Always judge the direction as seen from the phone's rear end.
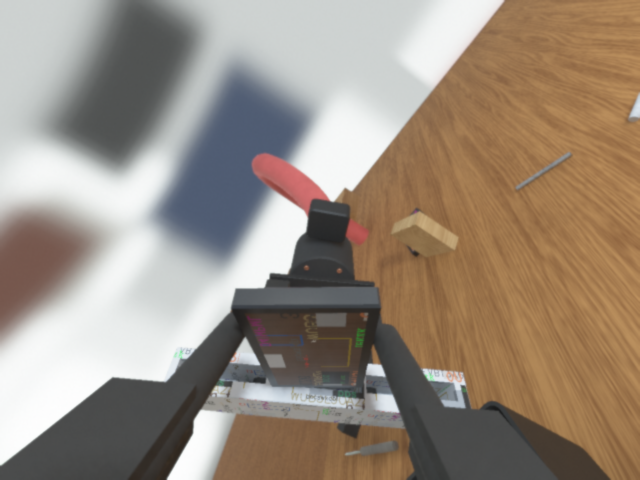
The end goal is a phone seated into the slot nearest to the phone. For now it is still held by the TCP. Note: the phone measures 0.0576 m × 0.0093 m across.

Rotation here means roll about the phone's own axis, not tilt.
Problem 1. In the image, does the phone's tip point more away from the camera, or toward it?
Away

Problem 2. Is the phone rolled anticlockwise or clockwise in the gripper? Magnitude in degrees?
Anticlockwise, 3°
